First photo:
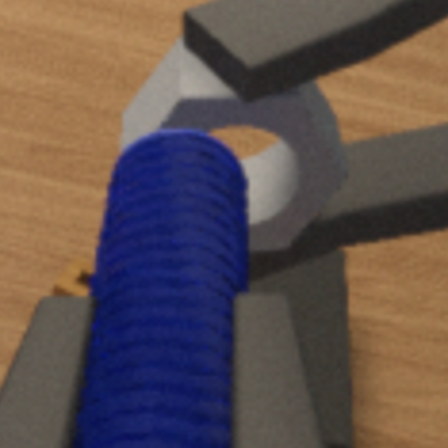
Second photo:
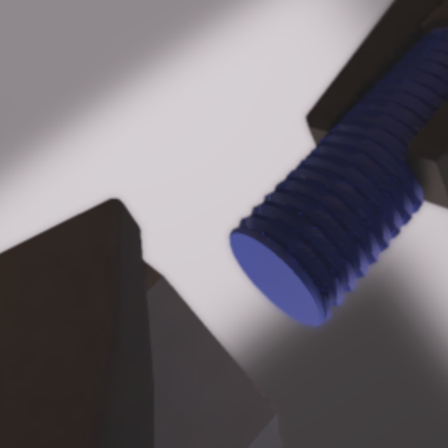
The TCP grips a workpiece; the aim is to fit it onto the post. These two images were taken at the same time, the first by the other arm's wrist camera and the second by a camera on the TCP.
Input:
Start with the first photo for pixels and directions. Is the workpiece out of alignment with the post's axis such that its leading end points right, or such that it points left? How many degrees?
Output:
4 deg right

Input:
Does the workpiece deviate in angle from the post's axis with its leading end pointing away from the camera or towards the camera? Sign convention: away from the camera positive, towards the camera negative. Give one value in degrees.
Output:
3

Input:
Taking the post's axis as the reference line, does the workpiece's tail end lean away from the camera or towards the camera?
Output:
Towards

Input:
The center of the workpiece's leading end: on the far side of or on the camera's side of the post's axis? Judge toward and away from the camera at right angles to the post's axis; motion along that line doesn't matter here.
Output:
Far side

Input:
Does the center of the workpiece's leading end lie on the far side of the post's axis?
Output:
Yes

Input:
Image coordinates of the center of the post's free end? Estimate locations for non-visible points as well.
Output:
[179, 182]

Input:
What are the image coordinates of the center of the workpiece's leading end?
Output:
[236, 177]

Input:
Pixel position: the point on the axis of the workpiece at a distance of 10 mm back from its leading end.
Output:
[232, 139]

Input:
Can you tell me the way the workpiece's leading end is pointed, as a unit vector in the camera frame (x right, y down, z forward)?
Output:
[0.10, 0.51, -0.85]

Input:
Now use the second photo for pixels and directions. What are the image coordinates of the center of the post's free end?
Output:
[271, 278]

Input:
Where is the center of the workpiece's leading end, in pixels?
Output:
[186, 329]

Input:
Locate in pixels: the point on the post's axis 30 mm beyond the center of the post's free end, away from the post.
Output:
[137, 423]

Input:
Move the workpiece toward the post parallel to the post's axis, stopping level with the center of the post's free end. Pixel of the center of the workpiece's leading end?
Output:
[277, 234]

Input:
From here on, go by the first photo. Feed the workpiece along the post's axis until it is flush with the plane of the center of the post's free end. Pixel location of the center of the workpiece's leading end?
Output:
[234, 256]

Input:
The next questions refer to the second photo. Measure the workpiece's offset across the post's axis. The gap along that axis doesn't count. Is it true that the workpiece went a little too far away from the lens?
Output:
No

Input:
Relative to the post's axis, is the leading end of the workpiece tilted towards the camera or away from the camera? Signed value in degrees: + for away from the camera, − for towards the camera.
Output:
-5

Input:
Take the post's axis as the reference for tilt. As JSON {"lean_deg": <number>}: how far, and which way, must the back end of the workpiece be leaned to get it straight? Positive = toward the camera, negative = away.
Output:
{"lean_deg": 5}
